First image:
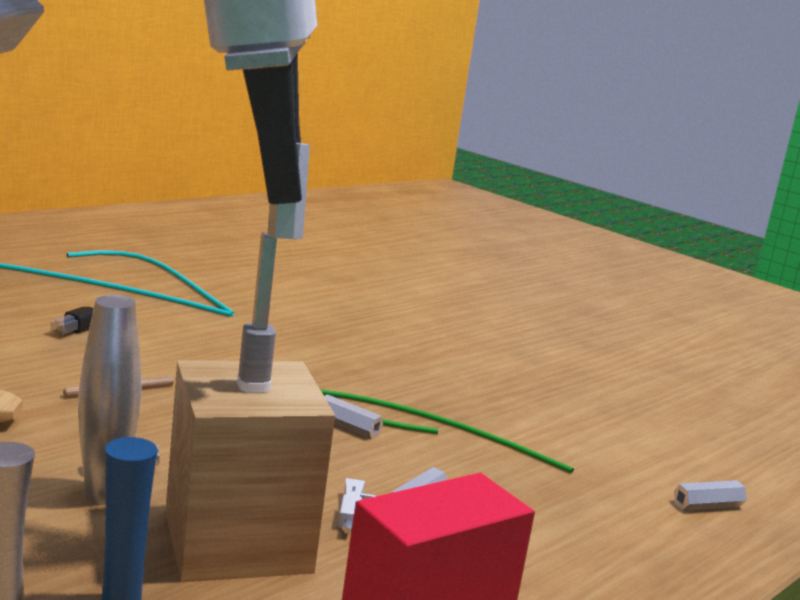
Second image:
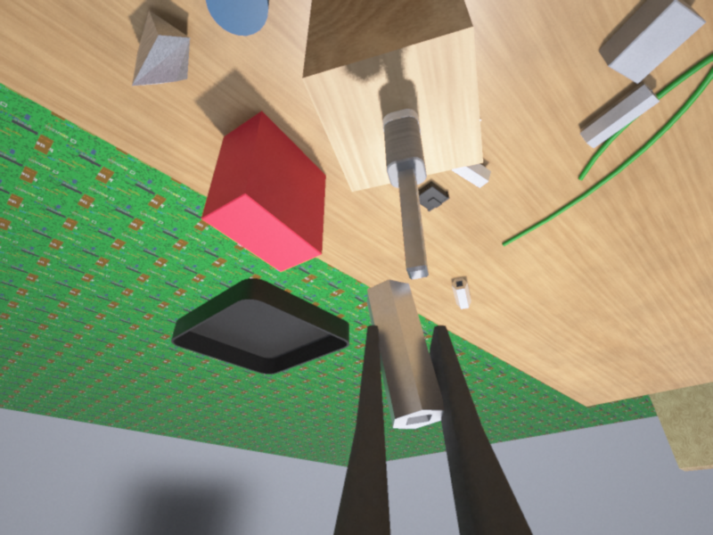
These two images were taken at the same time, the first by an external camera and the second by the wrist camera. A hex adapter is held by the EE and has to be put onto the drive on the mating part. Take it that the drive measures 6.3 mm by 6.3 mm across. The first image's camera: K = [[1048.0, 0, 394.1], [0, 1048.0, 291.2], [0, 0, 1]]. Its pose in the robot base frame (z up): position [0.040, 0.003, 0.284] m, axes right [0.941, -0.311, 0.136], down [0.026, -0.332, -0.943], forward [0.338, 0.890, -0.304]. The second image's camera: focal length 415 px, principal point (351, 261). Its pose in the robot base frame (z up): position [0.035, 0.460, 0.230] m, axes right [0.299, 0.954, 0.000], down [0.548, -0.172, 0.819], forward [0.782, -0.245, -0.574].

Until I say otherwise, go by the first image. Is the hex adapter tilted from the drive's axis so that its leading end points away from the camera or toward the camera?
Toward
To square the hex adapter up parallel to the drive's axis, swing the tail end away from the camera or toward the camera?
Toward
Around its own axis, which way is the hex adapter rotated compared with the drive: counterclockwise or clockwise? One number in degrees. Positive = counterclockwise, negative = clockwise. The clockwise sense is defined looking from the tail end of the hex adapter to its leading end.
-16.5
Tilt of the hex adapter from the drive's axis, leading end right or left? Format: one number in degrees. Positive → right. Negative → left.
2.1
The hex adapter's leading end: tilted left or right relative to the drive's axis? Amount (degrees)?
Right, 2.1 degrees
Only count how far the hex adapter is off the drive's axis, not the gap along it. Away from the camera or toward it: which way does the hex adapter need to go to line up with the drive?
away
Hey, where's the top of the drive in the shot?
(269, 233)
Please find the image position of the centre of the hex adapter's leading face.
(285, 237)
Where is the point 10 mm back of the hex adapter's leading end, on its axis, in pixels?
(286, 214)
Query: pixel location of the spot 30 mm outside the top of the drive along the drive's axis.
(276, 168)
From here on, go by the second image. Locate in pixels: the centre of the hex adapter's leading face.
(387, 292)
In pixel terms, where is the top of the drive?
(417, 274)
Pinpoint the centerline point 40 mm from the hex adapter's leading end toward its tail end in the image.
(417, 415)
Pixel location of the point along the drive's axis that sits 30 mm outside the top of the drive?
(427, 366)
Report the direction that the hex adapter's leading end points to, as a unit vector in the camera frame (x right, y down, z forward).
[-0.15, -0.78, 0.60]
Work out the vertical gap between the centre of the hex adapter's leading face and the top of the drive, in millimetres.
1.9 mm
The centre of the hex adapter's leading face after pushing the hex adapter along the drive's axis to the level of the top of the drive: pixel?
(387, 287)
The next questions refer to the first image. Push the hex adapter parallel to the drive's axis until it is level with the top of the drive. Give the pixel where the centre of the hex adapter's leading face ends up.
(284, 241)
